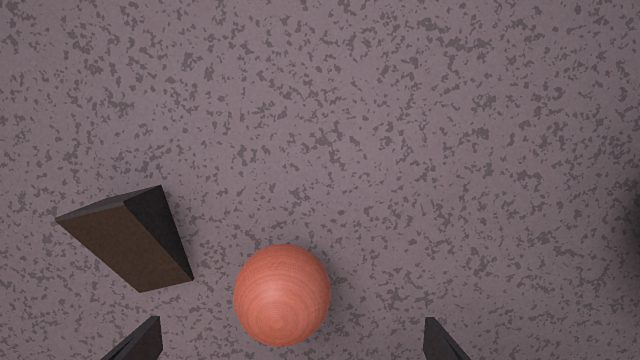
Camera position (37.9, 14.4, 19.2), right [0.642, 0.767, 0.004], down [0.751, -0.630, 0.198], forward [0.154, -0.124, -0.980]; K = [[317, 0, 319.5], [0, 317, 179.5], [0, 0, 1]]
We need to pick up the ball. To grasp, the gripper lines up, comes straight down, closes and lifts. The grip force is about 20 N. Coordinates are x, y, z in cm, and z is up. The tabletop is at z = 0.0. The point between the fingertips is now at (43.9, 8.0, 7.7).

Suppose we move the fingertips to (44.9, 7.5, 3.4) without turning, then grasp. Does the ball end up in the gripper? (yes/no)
yes

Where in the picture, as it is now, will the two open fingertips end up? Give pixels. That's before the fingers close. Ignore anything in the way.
(206, 295) and (401, 296)
